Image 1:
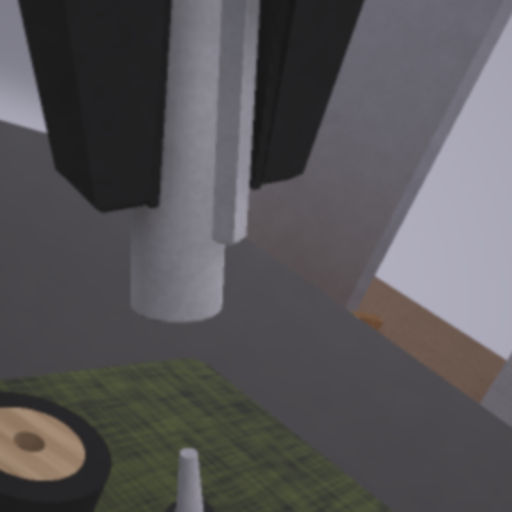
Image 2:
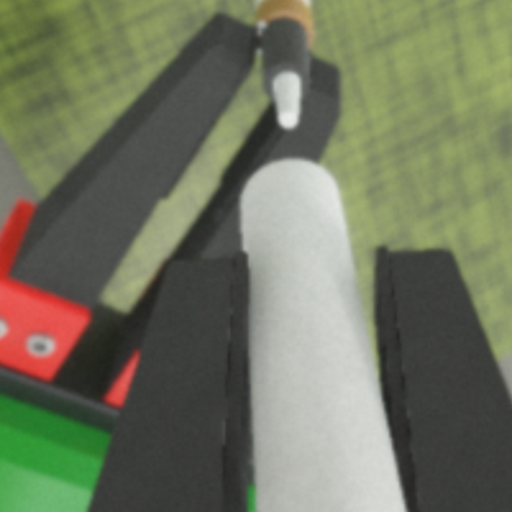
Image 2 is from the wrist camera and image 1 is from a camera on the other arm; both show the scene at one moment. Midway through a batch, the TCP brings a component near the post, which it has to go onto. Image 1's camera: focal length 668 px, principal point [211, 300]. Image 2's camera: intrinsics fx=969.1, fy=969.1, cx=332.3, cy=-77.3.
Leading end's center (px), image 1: [176, 307]
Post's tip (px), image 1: [188, 452]
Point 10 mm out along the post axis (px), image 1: [187, 380]
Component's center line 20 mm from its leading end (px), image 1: [180, 125]
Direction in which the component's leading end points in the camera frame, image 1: [-0.04, 0.94, 0.34]
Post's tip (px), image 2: [288, 119]
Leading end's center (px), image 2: [289, 200]
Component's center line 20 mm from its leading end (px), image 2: [307, 338]
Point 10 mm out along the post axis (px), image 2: [291, 164]
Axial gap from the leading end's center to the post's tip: 18.8 mm
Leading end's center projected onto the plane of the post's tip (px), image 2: [285, 109]
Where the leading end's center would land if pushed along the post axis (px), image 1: [179, 448]
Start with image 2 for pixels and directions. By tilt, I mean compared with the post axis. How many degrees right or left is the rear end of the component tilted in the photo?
2.7° right.
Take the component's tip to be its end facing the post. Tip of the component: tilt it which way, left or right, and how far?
2.7° to the right
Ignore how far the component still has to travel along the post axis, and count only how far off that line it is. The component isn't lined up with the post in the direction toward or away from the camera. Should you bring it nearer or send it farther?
Farther
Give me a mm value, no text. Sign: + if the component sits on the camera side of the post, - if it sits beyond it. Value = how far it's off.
1.4
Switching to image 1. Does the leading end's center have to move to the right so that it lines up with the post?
Yes
